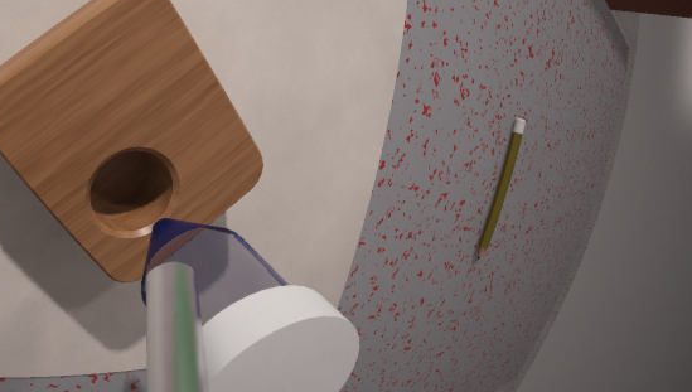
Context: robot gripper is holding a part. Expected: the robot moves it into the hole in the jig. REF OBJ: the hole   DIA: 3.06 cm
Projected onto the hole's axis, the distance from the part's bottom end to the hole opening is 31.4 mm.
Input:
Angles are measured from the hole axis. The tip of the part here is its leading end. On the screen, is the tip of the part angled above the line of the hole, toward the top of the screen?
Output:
Yes
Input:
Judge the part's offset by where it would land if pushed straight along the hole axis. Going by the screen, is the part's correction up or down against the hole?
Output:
The correction is down on the screen.
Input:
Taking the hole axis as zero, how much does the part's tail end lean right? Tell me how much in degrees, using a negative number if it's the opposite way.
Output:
-3
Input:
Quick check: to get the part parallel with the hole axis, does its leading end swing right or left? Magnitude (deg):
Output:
left, 3 deg
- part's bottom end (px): x=163, y=229
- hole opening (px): x=134, y=194
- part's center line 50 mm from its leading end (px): x=243, y=340
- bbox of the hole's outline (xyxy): [91, 152, 174, 233]
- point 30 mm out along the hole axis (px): x=166, y=231
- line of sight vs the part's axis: 35 deg
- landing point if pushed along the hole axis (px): x=130, y=190
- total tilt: 4 deg
